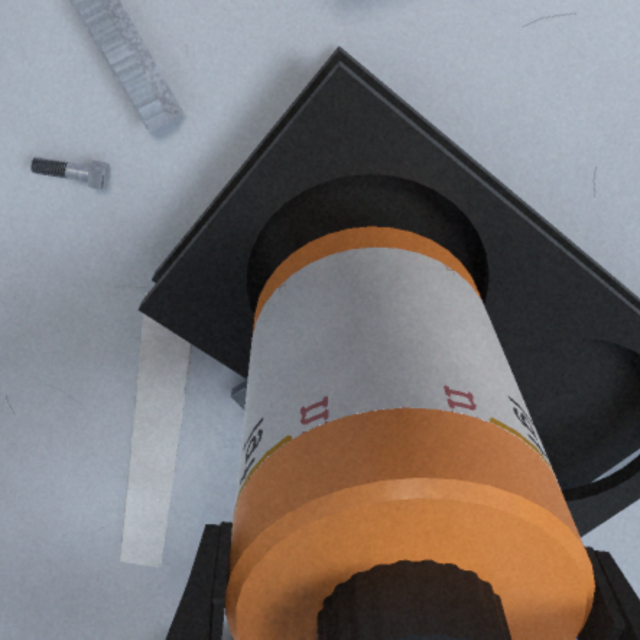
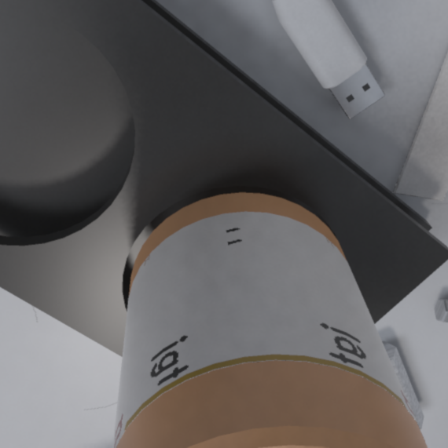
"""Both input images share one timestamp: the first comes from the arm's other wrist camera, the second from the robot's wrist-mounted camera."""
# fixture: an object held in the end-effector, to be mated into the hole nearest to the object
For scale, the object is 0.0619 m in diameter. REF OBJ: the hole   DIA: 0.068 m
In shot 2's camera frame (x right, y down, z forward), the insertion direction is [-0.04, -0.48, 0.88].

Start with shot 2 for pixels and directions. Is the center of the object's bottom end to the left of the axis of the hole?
No
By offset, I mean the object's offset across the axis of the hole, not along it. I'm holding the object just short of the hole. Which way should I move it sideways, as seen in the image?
Left.
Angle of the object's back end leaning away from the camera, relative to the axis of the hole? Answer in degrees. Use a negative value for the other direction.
-1
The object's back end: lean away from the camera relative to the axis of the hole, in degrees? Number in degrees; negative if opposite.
-1
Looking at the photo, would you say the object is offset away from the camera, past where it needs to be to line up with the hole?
No
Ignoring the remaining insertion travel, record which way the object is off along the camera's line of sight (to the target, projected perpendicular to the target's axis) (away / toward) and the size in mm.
Toward, 6.3 mm
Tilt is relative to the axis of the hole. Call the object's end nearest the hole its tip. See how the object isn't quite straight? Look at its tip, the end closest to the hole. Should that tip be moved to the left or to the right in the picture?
Left
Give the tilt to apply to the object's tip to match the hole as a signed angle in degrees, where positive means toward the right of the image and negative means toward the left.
-2°
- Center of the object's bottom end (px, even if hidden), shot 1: [367, 324]
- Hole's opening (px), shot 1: [366, 286]
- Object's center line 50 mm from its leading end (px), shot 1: [386, 460]
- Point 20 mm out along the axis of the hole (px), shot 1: [369, 327]
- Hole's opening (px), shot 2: [233, 286]
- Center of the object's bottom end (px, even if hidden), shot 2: [238, 286]
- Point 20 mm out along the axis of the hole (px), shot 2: [242, 327]
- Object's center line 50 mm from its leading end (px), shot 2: [257, 413]
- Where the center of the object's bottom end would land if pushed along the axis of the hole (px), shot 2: [234, 268]
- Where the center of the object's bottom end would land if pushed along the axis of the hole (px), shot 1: [365, 305]
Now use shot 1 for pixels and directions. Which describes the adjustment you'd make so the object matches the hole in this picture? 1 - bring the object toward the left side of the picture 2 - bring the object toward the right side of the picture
2
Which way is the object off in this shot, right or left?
It's off to the left.
